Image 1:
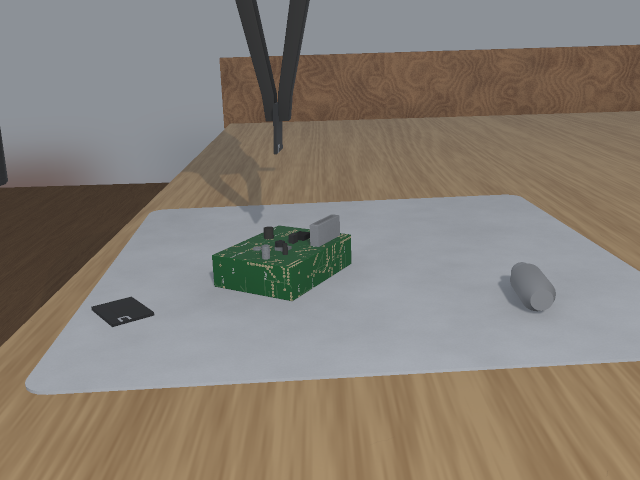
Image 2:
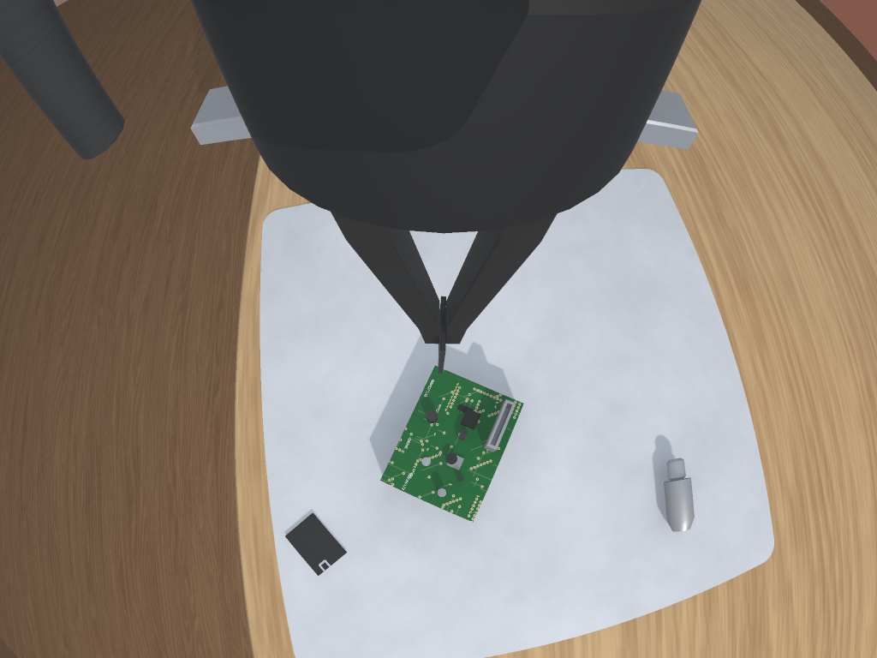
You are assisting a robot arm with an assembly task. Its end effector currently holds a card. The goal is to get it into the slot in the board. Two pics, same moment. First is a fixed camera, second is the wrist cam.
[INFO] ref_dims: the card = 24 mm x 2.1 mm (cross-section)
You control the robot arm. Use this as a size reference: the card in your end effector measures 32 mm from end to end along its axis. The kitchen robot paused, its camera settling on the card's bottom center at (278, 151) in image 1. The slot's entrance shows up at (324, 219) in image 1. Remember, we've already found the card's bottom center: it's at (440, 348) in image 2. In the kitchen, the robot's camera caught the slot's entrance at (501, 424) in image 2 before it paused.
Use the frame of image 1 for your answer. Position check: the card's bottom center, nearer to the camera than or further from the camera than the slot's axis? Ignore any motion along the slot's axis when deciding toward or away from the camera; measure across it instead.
Further

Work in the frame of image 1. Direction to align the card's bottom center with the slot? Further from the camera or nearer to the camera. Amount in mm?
Nearer, 34.4 mm

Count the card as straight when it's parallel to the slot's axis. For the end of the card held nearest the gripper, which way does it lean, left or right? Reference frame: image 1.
right

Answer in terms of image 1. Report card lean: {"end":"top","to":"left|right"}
{"end":"top","to":"right"}

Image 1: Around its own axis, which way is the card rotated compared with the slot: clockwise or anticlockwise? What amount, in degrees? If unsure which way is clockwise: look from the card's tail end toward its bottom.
Anticlockwise, 24°

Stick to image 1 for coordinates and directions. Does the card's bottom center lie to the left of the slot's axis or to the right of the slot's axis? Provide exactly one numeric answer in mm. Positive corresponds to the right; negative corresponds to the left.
-28.5

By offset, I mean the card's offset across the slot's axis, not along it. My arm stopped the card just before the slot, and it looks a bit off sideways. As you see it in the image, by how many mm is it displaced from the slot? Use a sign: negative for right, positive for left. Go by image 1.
+28.5 mm
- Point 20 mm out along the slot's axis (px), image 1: (324, 188)
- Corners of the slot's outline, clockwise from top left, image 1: (313, 224), (332, 214), (336, 215), (317, 224)
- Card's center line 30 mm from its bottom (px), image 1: (277, 105)
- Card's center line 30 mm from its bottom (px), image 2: (443, 325)
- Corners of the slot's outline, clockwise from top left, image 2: (507, 402), (512, 404), (495, 446), (490, 444)
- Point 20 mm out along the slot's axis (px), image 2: (506, 418)
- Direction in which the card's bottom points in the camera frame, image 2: [-0.03, 0.36, 0.93]
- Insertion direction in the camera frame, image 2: [0.01, 0.35, 0.94]
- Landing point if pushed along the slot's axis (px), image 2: (440, 370)
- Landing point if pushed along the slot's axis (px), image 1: (281, 208)
